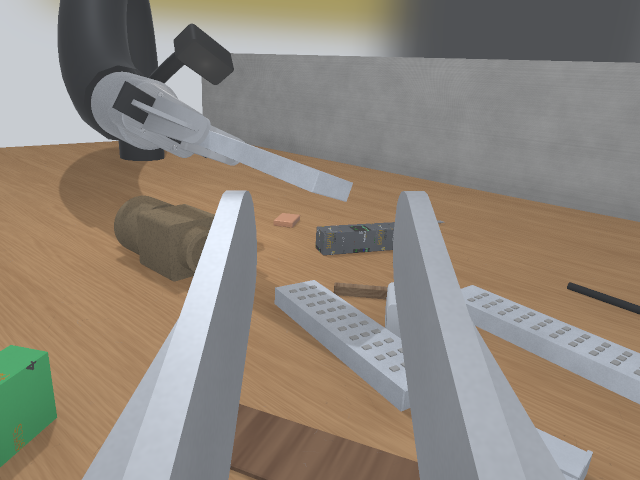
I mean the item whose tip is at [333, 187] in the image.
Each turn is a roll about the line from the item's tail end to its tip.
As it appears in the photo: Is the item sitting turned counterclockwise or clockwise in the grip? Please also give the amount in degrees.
11° counterclockwise
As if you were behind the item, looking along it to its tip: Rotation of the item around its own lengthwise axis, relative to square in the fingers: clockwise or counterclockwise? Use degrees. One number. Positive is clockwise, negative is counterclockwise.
11
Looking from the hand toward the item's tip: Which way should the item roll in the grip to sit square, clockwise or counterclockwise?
counterclockwise
